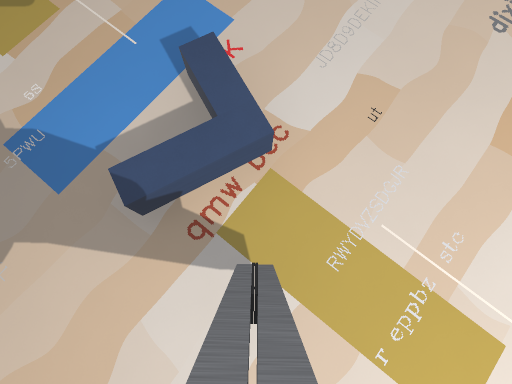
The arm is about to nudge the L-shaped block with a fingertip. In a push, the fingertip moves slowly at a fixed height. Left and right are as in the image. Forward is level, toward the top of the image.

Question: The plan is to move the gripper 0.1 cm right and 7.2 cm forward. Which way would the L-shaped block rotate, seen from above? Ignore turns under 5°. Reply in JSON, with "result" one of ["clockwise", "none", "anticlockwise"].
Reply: {"result": "anticlockwise"}

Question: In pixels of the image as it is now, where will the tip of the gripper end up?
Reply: (257, 129)
